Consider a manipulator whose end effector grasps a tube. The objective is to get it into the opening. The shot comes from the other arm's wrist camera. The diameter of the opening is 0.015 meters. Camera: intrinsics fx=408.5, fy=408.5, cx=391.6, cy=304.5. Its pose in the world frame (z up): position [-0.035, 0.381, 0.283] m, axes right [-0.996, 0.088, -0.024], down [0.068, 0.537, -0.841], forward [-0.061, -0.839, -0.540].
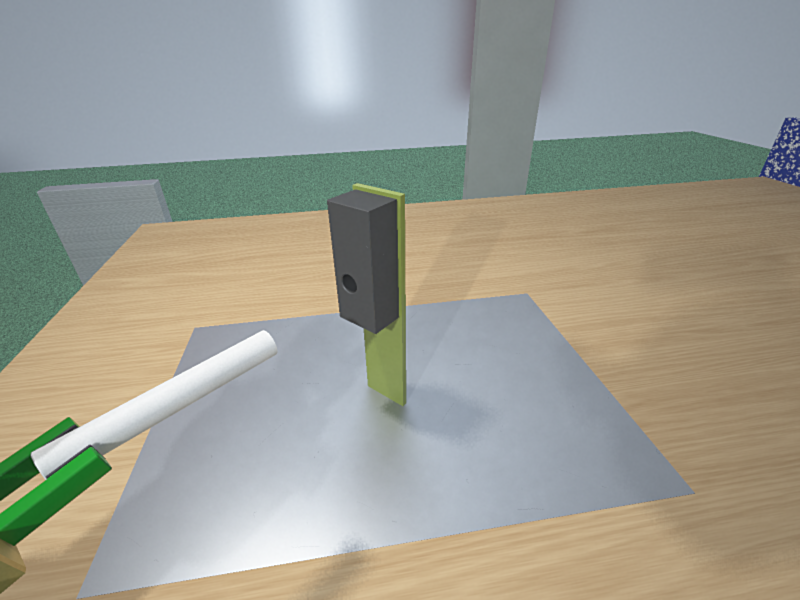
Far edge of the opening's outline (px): (343, 287)
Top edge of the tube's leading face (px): (262, 330)

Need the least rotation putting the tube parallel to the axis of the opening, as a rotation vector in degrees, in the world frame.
[0, 0, 3]
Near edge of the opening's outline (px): (354, 280)

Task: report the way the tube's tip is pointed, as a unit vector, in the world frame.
[-0.73, -0.68, 0.00]

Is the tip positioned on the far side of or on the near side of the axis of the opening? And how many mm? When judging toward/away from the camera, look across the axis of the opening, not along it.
Near side, 33.5 mm

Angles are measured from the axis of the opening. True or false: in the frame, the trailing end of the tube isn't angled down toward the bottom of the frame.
True

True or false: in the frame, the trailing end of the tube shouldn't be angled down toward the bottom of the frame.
False
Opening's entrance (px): (348, 284)
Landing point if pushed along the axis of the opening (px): (379, 276)
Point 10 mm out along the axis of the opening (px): (339, 289)
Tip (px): (269, 342)
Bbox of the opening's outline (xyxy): [341, 274, 356, 293]
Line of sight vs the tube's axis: 69 deg

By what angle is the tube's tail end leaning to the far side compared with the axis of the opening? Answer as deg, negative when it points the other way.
+3
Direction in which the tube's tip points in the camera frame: [0.67, -0.42, 0.61]
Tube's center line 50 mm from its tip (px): (175, 394)
